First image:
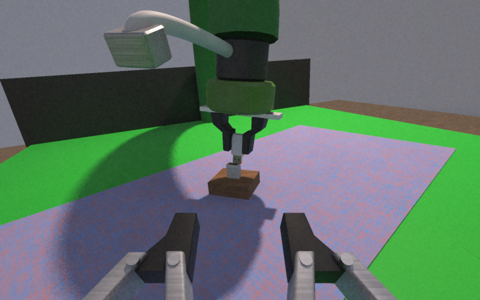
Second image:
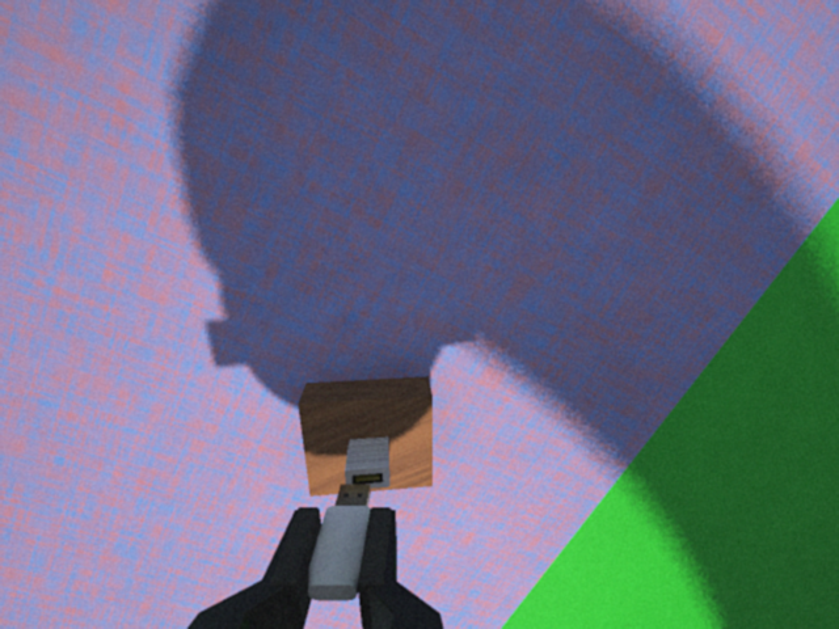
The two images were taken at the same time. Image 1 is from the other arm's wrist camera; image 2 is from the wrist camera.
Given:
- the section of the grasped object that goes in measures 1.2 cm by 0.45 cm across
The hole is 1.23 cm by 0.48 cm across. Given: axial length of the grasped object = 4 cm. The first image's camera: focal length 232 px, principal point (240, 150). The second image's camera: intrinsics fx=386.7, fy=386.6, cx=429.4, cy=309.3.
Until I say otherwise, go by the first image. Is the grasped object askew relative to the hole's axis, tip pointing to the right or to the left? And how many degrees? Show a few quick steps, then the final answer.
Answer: Tip at (237, 162)
30 mm back along its center line: (238, 141)
If it were straight, that would be at (235, 141)
The difference has a component of 2.7 px to the right
At about 0.77 px/mm, that's 2.7 / 0.77 = 3.5 mm
Its rear end leans asin(3.5 / 30) = 7° that way, so its tip points to the left
Answer: Left, 7 deg

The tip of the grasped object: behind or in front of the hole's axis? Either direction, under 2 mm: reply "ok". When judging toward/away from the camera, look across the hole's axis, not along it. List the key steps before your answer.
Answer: The first image: tip at (237, 162), hole at (233, 164)
The second image: tip at (355, 487), hole at (367, 478)
Let g be the gap along the axis, d the offset away from the first image's camera, and s the offset to the right in the first image
s ≈ 5.6 mm
In the first image it looks 1.1 mm out along the axis: 0.92 g + 0.38 d = 1.1
In the second image it looks -4.4 mm across the axis (right is positive): 0.5 d - 0.87 s = -4.4
Solving: g = 0.8 mm, d = 0.9 mm
Answer: ok
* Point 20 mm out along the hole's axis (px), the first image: (232, 150)
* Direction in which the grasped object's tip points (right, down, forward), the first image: [-0.04, 0.94, 0.33]
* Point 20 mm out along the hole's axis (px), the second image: (365, 520)
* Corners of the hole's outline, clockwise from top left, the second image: (351, 475), (382, 472), (383, 482), (352, 484)
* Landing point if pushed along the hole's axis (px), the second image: (356, 486)
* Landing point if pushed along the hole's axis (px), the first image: (237, 163)

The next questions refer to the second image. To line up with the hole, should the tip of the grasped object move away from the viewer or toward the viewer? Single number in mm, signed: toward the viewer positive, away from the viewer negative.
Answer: +3.7

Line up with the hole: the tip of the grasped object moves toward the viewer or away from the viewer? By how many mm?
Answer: Toward, 3.7 mm

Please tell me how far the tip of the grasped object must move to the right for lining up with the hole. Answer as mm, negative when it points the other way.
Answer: +4.3

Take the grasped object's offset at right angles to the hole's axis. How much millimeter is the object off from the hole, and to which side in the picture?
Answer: 4.3 mm to the left
